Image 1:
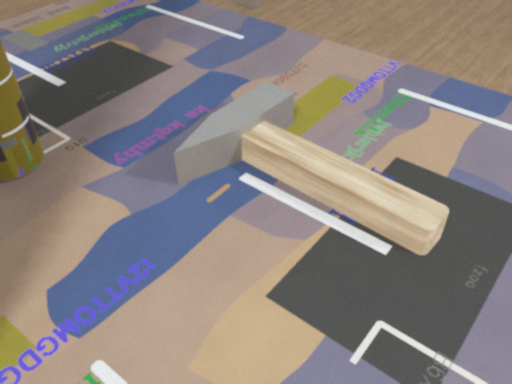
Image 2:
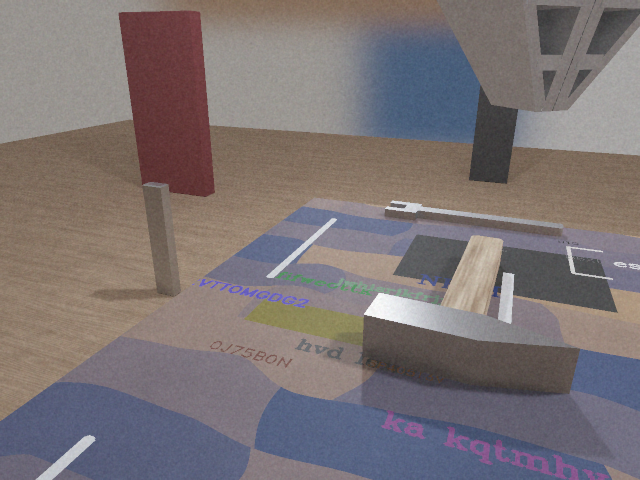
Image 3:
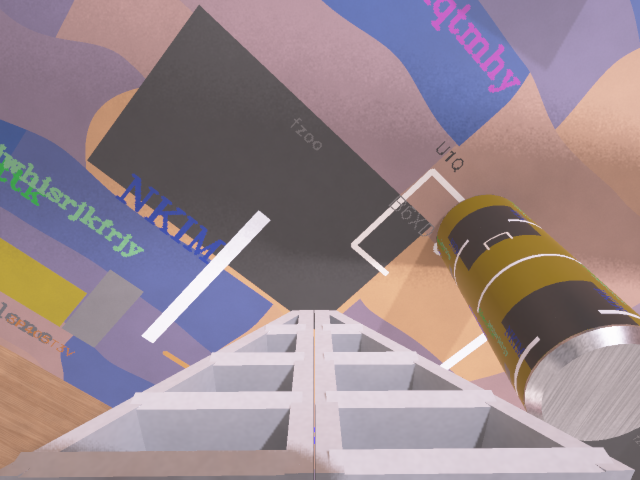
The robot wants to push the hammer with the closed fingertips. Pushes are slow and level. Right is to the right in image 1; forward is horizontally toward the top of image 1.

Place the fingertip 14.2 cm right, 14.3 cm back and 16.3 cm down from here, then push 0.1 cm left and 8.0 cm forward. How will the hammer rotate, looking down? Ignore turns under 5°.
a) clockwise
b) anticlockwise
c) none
c
